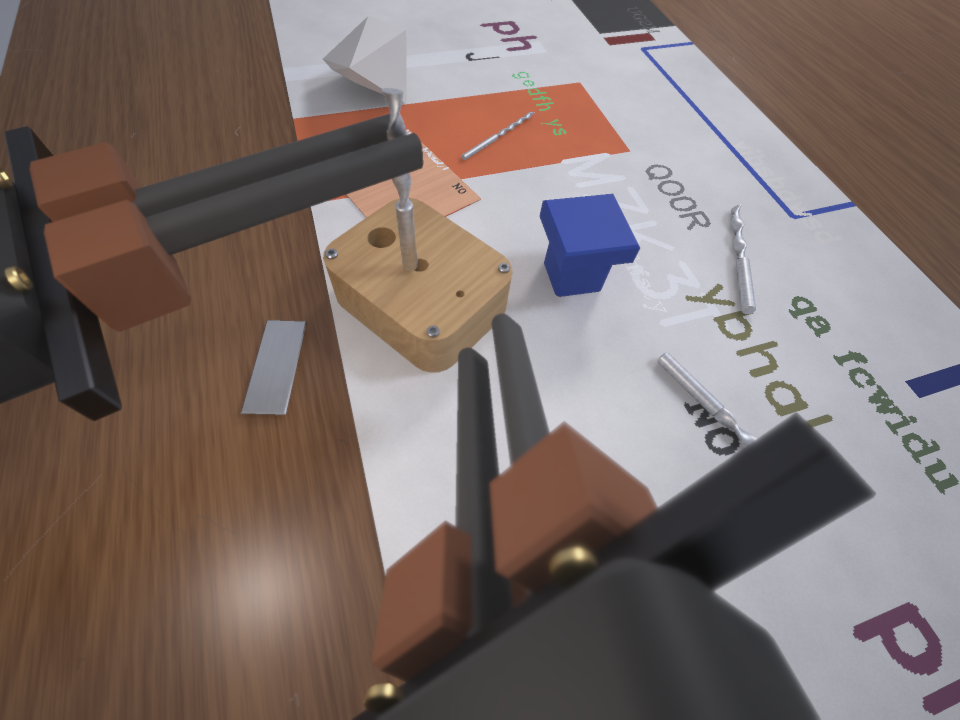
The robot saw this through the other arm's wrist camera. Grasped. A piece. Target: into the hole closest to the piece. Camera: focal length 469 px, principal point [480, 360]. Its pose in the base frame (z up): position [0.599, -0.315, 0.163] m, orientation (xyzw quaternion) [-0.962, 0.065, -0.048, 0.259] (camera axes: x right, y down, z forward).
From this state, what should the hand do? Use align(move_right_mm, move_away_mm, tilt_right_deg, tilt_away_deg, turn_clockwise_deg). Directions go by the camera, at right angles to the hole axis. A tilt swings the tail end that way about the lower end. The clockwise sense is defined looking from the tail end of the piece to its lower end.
align(3.6, 1.7, 0, 0, 0)

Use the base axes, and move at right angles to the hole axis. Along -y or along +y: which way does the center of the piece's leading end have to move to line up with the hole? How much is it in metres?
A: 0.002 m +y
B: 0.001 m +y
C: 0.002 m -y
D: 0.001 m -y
A

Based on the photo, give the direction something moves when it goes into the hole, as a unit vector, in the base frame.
[0.00, 0.00, -1.00]

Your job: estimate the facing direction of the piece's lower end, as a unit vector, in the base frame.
[0.00, 0.00, -1.00]

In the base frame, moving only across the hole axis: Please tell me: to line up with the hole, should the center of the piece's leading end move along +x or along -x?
+x
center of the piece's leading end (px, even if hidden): [410, 266]
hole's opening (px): [419, 264]
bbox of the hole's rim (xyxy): [411, 258, 428, 271]
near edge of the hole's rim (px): [420, 271]
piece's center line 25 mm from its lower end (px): [405, 216]
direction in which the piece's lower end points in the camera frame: [-0.06, 0.51, 0.86]
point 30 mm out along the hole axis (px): [414, 203]
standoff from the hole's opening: 0.001 m
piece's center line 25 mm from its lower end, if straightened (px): [405, 216]
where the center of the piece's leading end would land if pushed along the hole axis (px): [410, 268]
